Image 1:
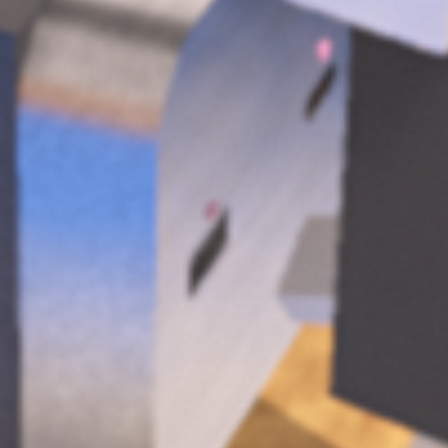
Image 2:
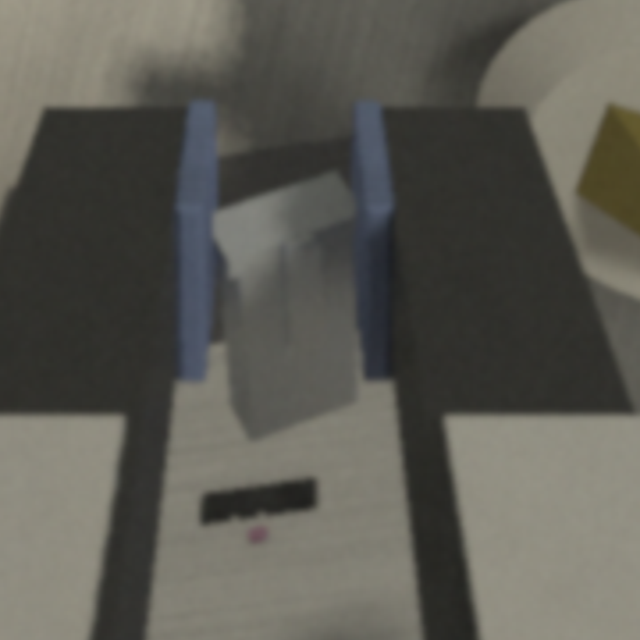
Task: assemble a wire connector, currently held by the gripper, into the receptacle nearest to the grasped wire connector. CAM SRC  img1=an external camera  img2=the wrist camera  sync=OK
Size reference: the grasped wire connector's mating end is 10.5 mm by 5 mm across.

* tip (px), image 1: [299, 269]
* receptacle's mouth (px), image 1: [208, 252]
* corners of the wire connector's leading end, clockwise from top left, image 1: [304, 213], [325, 242], [293, 325], [271, 296]
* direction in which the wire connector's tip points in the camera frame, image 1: [-0.79, 0.00, 0.62]
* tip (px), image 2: [294, 403]
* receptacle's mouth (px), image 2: [258, 501]
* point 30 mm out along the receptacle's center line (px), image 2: [205, 198]
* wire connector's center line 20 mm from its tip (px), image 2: [284, 237]
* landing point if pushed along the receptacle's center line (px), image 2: [315, 525]
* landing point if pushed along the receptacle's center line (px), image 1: [190, 240]
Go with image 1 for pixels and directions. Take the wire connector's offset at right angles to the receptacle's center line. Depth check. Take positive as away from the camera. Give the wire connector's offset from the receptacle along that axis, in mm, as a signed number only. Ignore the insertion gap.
-7
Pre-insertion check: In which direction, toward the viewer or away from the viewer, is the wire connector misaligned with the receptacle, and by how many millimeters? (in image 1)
Toward the viewer, 7 mm
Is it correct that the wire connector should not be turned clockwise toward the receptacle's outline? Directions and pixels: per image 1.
No
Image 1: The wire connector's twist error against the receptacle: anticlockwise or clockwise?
The twist error is anticlockwise.
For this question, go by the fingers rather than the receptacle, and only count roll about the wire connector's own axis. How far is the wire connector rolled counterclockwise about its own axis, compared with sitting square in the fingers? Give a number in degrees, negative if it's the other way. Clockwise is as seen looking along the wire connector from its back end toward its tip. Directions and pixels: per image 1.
+24
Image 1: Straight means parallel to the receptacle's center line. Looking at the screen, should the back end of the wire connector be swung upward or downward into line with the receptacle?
downward
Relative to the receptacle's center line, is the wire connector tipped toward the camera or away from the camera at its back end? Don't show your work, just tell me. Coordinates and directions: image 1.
toward
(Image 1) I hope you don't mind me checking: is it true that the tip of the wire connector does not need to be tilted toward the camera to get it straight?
No
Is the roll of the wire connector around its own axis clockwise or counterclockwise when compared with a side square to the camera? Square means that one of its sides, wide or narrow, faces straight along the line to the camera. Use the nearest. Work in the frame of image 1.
clockwise
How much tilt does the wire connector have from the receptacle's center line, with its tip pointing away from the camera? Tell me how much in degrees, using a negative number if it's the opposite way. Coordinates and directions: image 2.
+21
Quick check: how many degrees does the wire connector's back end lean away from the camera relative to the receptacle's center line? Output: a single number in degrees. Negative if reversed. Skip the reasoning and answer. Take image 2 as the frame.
-21
